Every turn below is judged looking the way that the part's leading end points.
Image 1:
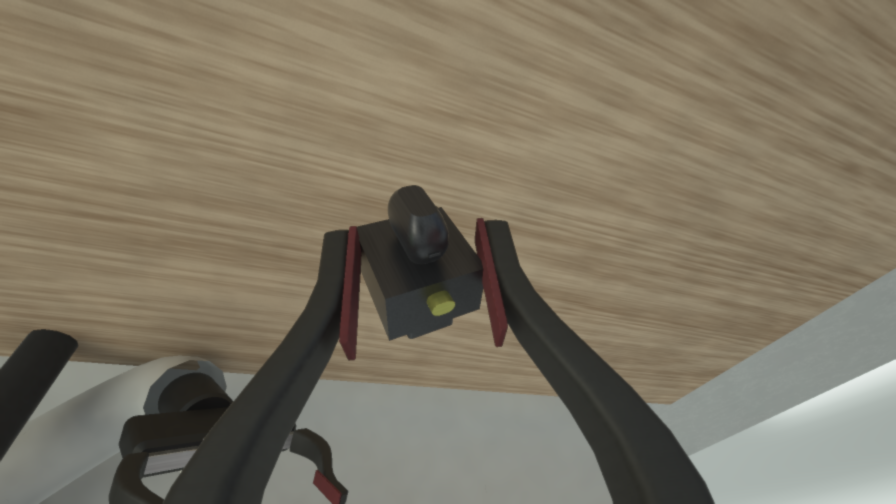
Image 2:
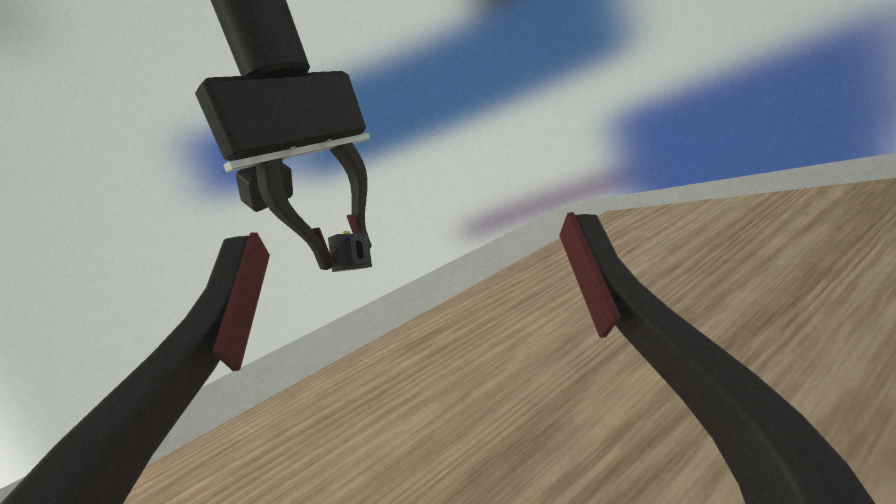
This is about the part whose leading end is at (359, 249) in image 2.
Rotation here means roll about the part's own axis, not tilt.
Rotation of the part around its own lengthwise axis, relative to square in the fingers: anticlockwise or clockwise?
anticlockwise

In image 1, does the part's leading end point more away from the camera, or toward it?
away
